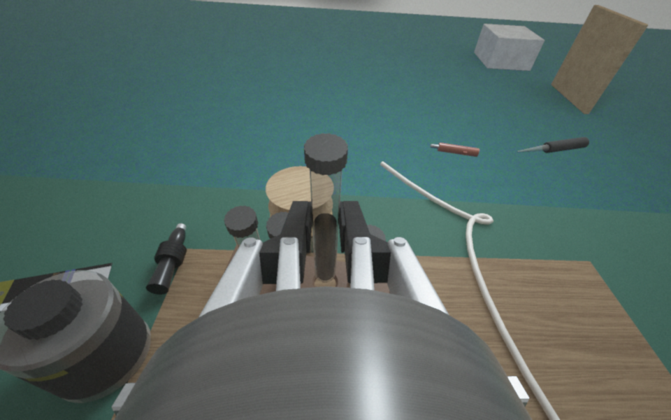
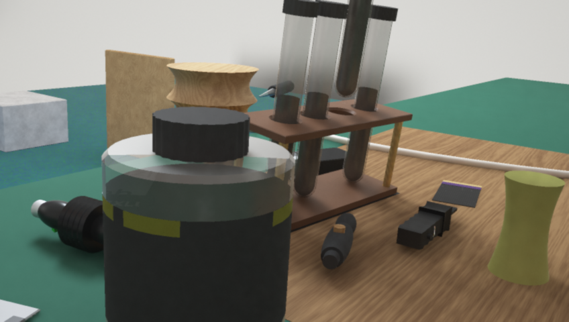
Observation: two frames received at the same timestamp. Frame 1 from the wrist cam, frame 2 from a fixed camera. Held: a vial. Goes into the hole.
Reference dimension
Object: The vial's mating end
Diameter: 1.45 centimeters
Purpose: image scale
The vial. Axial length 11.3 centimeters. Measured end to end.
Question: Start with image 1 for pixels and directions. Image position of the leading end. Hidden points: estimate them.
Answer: (325, 276)
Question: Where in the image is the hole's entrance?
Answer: (325, 281)
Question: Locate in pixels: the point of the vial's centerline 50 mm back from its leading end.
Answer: (325, 235)
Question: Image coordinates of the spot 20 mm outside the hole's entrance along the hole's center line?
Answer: (325, 268)
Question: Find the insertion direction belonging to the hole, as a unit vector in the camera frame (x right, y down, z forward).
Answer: [-0.03, 0.64, 0.77]
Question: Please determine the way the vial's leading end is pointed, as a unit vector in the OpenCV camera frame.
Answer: [-0.03, 0.64, 0.77]
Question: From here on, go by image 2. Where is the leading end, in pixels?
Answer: (344, 96)
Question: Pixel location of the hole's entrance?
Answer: (341, 111)
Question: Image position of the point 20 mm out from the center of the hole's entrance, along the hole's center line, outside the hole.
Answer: (346, 78)
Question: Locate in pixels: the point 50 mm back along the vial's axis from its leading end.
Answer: (358, 11)
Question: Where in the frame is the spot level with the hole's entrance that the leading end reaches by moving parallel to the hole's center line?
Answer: (341, 111)
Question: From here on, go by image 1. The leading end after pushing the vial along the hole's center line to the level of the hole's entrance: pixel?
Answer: (325, 282)
